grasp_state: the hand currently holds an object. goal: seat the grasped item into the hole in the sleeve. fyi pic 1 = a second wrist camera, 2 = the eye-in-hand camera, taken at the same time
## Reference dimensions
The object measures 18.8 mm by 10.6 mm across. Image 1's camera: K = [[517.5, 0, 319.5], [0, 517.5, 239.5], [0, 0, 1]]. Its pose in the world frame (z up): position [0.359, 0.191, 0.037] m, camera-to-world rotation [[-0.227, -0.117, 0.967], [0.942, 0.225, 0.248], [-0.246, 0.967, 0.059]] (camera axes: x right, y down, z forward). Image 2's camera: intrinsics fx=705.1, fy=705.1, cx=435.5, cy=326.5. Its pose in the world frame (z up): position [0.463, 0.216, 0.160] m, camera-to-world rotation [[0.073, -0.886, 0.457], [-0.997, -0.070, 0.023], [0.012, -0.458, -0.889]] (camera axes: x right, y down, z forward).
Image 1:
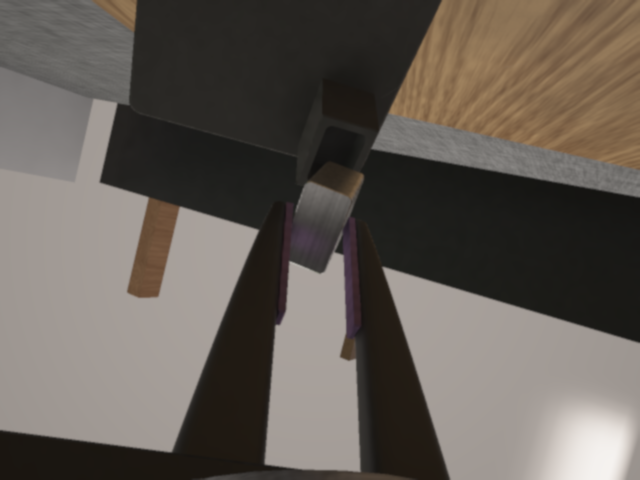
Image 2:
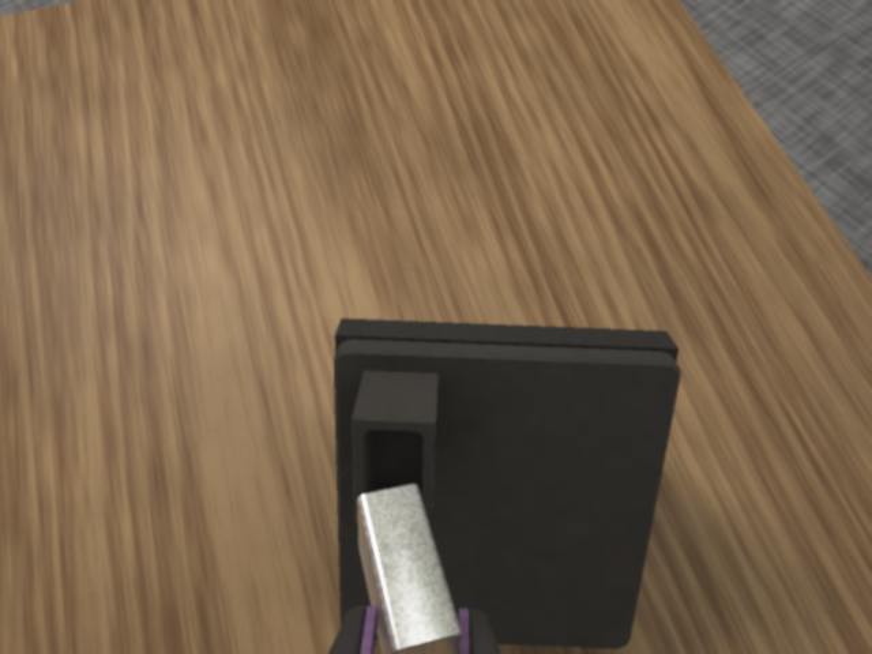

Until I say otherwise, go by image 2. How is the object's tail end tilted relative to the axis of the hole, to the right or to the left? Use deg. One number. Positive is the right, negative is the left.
20
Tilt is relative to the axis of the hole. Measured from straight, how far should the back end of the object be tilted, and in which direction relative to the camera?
21°, toward the camera
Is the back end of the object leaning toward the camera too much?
No
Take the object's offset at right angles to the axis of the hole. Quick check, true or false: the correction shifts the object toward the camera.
False
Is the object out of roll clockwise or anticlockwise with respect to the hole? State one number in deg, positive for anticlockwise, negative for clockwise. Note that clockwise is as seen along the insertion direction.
1
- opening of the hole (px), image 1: (335, 159)
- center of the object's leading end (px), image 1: (333, 200)
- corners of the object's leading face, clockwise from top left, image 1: (327, 159), (365, 174), (340, 240), (303, 225)
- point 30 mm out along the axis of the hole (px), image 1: (337, 233)
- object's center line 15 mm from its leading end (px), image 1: (324, 215)
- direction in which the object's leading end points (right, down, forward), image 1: [0.18, -0.30, 0.94]
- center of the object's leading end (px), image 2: (387, 517)
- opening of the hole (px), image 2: (393, 473)
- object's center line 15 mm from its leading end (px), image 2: (407, 597)
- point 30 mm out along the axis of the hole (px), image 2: (378, 583)
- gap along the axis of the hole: 16 mm
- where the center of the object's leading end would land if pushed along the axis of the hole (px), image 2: (394, 465)
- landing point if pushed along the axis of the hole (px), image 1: (333, 164)
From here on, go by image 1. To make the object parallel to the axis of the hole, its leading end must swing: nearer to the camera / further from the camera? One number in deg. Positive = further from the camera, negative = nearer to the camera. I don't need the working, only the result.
-27
